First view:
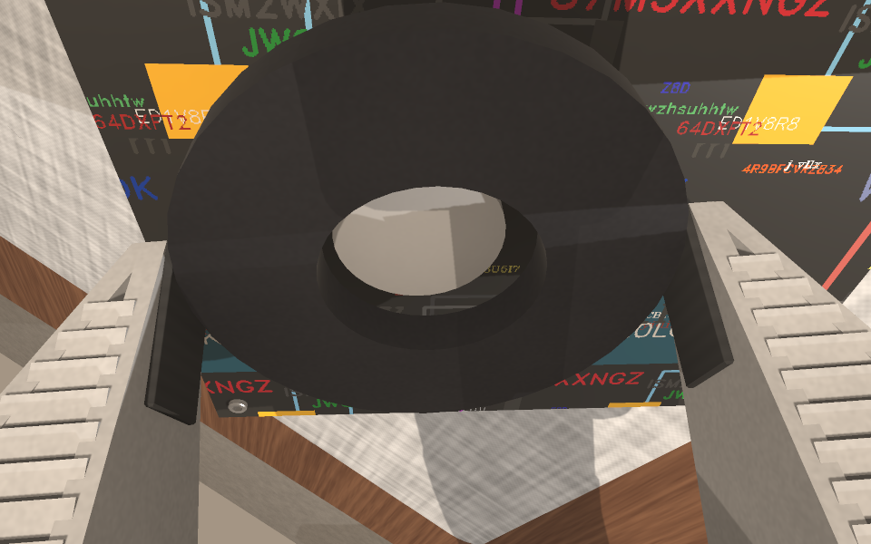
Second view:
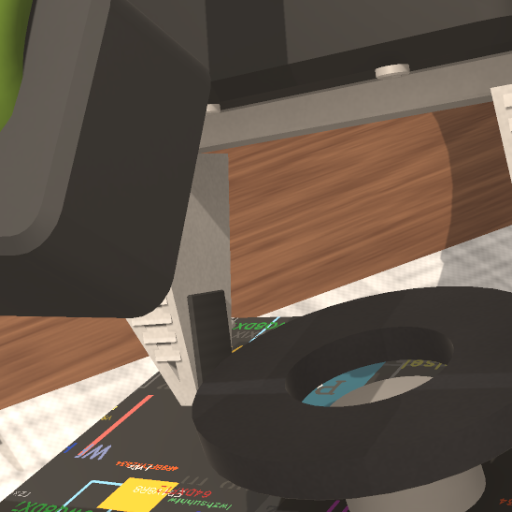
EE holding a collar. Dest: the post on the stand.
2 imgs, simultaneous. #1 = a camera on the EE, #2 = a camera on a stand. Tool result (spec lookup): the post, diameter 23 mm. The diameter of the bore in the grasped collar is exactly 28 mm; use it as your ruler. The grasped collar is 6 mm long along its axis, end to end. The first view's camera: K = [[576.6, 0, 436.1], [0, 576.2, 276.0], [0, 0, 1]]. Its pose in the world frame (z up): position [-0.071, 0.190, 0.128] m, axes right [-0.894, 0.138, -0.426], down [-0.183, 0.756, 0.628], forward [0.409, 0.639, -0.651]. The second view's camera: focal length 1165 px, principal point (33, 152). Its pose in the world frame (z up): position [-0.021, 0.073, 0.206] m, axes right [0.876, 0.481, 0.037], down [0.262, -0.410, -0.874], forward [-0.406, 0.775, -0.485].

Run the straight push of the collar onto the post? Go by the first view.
Yes. It's lined up and straight, so slide it straight on.
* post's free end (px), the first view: (419, 237)
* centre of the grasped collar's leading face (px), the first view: (430, 244)
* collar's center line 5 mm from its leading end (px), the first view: (432, 271)
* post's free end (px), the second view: (389, 408)
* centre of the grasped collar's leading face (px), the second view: (378, 399)
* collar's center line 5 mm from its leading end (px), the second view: (369, 372)
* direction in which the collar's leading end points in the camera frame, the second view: [0.33, 0.93, 0.16]
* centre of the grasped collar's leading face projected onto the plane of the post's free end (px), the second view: (381, 409)
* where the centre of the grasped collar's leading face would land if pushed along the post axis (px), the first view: (429, 234)
